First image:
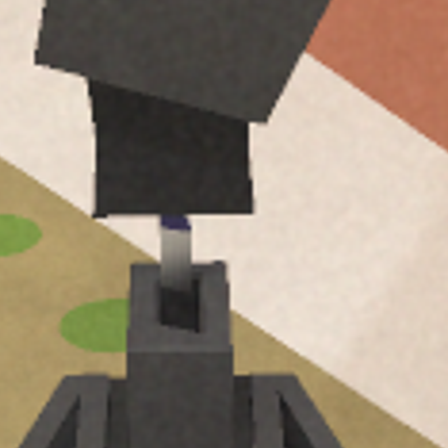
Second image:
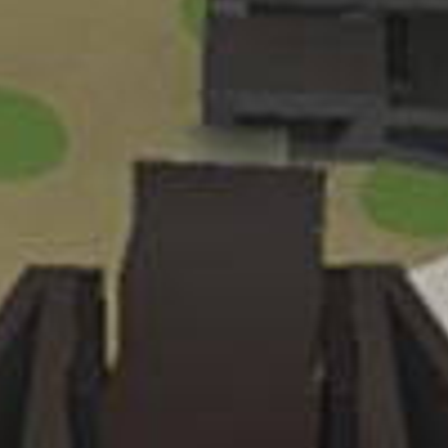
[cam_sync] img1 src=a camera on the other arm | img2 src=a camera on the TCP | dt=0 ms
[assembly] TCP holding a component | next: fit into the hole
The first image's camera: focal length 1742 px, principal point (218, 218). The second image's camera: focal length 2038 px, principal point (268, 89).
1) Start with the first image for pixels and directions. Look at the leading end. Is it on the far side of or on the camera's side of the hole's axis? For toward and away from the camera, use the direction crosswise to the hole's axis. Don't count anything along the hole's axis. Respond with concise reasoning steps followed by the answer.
The first image: leading end at (176, 272), hole at (179, 301)
The second image: leading end at (236, 135), hole at (292, 132)
Let g be the gap along the axis, d the offset away from the first image's camera, and s the offset to the right in the first image
s ≈ -0.2 mm
In the first image it looks 2.4 mm out along the axis: 0.88 g + 0.48 d = 2.4
In the second image it looks -4.5 mm across the axis (right is positive): -1.0 d + 0.02 s = -4.5
Solving: g = 0.3 mm, d = 4.5 mm
=> Far side
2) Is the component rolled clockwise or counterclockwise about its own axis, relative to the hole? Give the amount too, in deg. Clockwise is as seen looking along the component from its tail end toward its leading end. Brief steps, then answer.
Across its leading end, its midline runs from (161, 272) to (191, 272)
Matched to the hole, that would run from (161, 272) to (191, 272)
So it's rolled about 0°
=> 0°
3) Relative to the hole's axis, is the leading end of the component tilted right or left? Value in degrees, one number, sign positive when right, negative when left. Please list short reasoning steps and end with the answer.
Leading end at (176, 272)
10 mm back along its center line: (173, 160)
If it were straight, that would be at (176, 162)
The difference has a component of 2.5 px left
At about 12.43 px/mm, that's 2.5 / 12.43 = 0.2 mm
Its tail end leans asin(0.2 / 10) = 1° that way, so its leading end points right
=> 1
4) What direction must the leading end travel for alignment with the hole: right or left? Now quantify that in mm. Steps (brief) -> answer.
Leading end at (176, 272), hole at (179, 301)
Gap along the axis ≈ 0.3 mm
Pushed straight in, it lands at (176, 275)
Its miss has a component of 2.4 px left
Scale that way ≈ 12.23 px/mm
Offset = 2.4 / 12.23 = 0.2 mm
=> Right, 0.2 mm
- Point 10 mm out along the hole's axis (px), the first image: (178, 188)
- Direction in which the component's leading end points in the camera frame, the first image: [0.02, 0.92, 0.40]
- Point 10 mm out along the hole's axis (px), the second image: (292, 226)
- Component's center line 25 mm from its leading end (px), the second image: (216, 390)
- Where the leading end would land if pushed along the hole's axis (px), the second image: (236, 133)
